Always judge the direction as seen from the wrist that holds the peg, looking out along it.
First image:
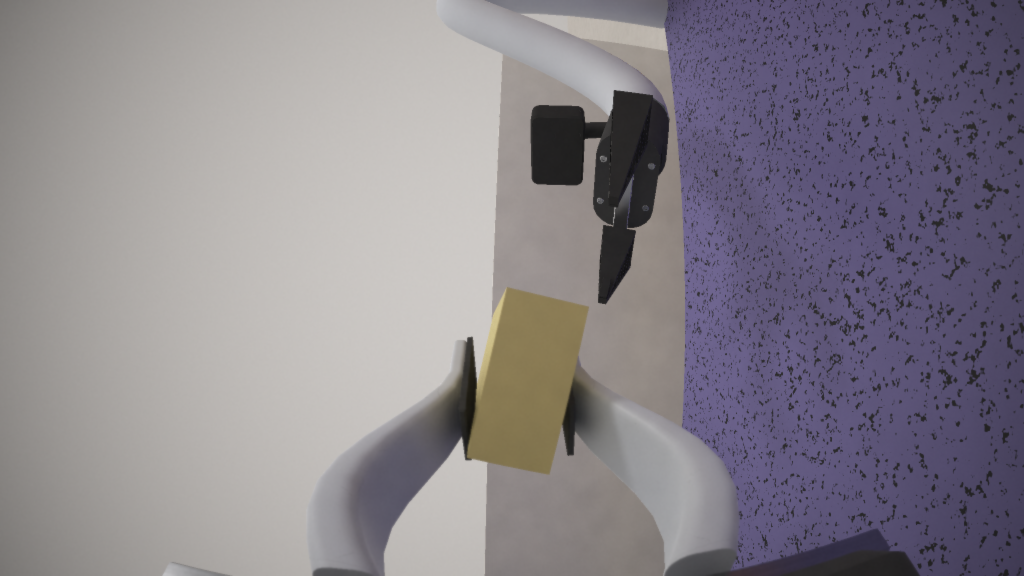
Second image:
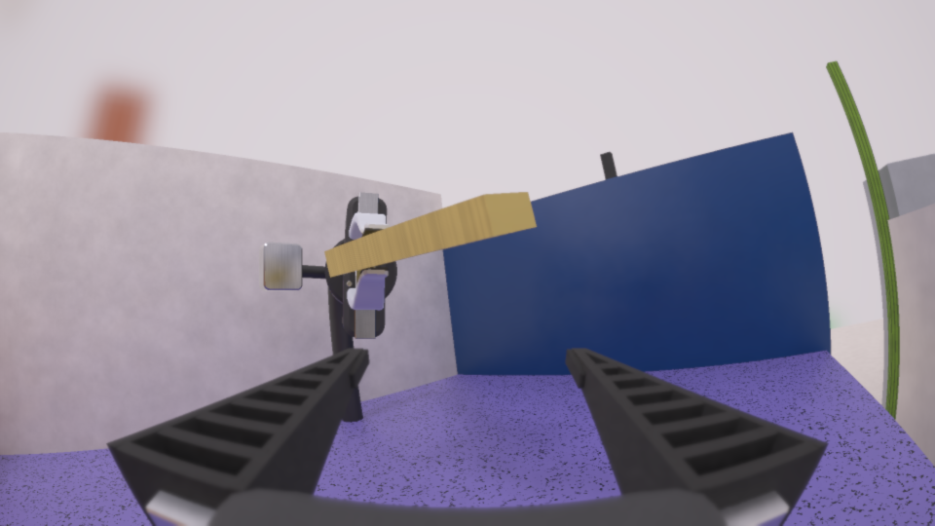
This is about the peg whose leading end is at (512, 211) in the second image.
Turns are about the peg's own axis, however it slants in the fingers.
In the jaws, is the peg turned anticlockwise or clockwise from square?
Clockwise
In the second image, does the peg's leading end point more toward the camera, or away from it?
Toward
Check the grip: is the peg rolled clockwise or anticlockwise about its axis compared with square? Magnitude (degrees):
16° clockwise
